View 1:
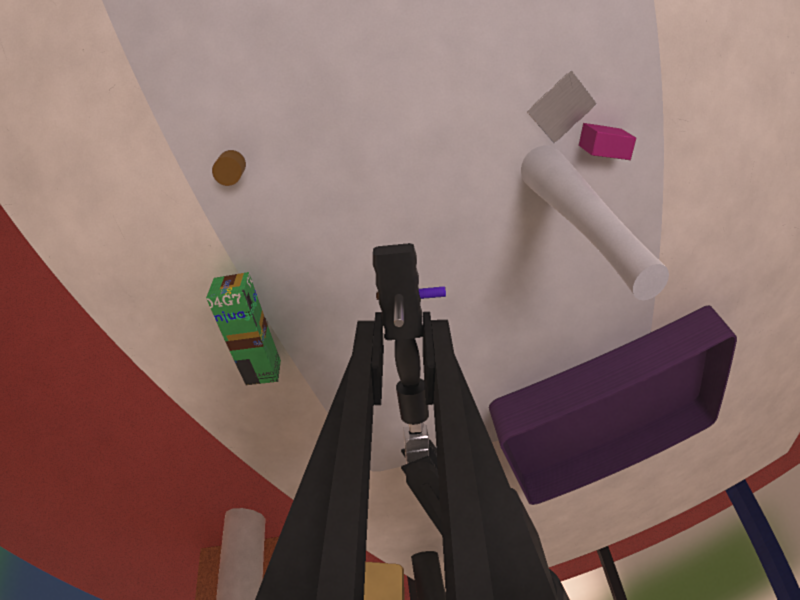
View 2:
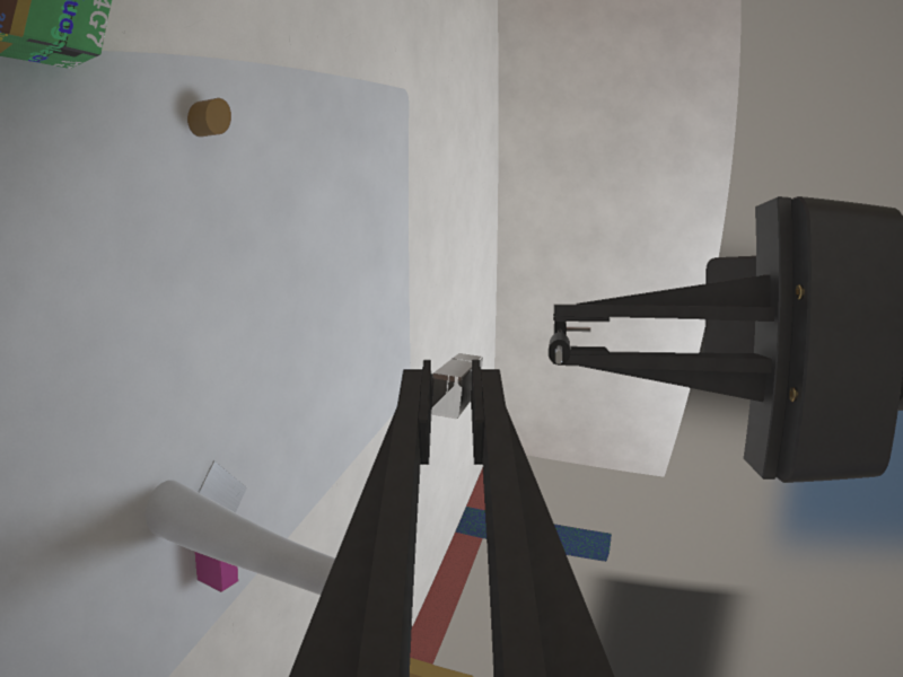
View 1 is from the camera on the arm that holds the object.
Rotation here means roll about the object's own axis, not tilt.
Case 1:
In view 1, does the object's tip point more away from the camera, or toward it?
Away
